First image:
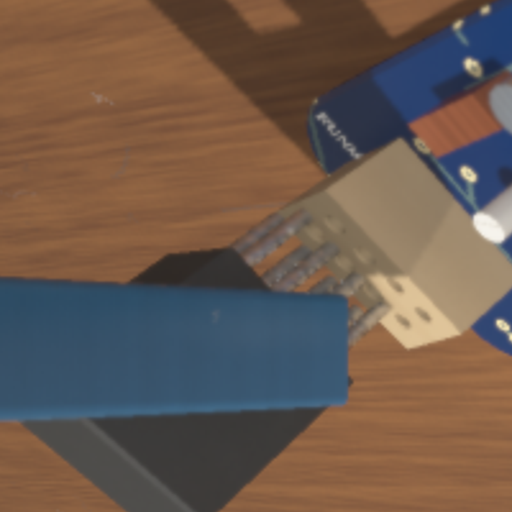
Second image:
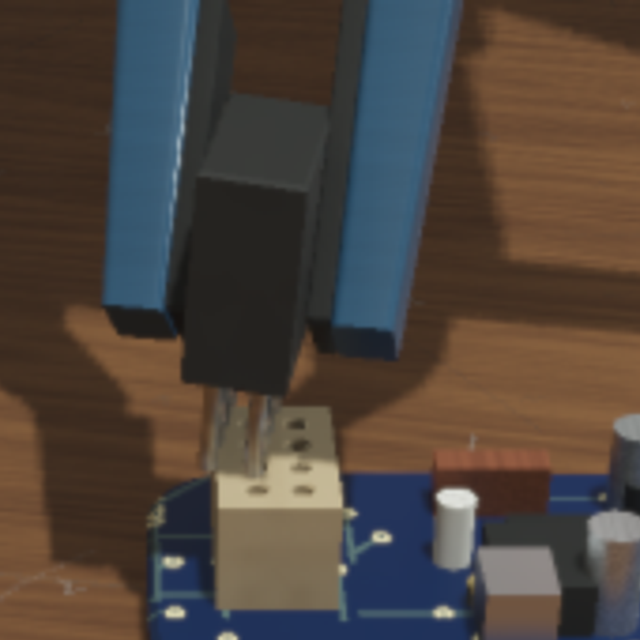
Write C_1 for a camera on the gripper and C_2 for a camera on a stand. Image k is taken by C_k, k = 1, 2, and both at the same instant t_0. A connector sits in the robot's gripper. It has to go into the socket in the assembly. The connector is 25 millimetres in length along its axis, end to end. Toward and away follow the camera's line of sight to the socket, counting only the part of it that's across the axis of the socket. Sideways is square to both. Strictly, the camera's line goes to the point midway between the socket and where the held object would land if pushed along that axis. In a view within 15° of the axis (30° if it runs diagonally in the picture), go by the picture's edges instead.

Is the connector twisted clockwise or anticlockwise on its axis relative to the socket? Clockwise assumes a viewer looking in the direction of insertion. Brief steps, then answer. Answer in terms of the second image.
Across its tip, its midline runs from (209, 433) to (269, 442)
Matched to the socket, that would run from (209, 435) to (269, 439)
So it's rolled about 11° clockwise
Answer: clockwise
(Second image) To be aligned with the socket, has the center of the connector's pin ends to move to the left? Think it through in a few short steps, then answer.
Tip at (239, 437), socket at (275, 455)
Gap along the axis ≈ 0.4 mm
Pushed straight in, it lands at (239, 442)
Its miss has a component of 36.9 px to the left
Scale that way ≈ 12.89 px/mm
Offset = 36.9 / 12.89 = 2.9 mm
Answer: no
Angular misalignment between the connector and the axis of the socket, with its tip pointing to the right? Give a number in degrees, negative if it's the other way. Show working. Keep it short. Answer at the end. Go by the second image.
Tip at (239, 437)
20 mm back along its center line: (262, 197)
If it were straight, that would be at (246, 193)
The difference has a component of 16.0 px to the right
At about 13.63 px/mm, that's 16.0 / 13.63 = 1.2 mm
Its back end leans asin(1.2 / 20) = 3° that way, so its tip points to the left
Answer: -3
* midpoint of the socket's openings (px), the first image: (369, 274)
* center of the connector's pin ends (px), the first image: (332, 264)
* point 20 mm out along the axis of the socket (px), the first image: (177, 426)
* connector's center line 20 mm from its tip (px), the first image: (146, 417)
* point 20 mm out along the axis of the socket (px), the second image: (284, 211)
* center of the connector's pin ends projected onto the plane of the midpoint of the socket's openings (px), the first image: (335, 262)
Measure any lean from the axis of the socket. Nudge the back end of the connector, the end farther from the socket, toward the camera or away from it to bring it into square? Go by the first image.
Away from it
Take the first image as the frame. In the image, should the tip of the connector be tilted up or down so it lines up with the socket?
down
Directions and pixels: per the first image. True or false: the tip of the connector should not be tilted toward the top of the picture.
True
